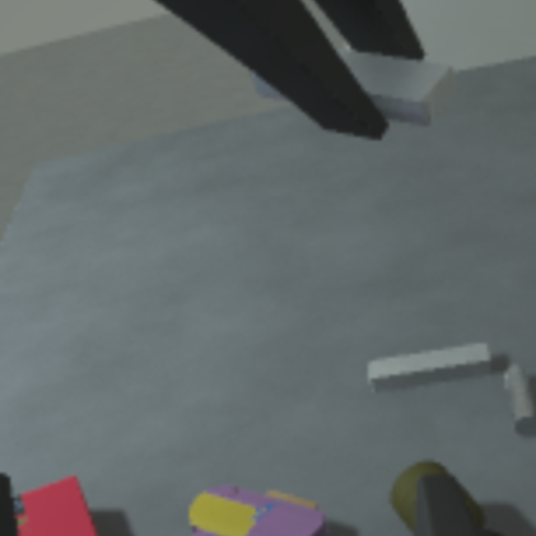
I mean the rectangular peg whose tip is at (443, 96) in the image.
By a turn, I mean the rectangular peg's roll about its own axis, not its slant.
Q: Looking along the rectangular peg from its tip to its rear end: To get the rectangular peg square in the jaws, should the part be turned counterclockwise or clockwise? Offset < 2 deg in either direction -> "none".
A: counterclockwise
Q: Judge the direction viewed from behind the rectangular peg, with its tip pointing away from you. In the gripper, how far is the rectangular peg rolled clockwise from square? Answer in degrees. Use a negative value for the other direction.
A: -20
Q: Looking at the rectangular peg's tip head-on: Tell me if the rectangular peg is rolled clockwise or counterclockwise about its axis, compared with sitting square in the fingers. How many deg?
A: 20 deg clockwise
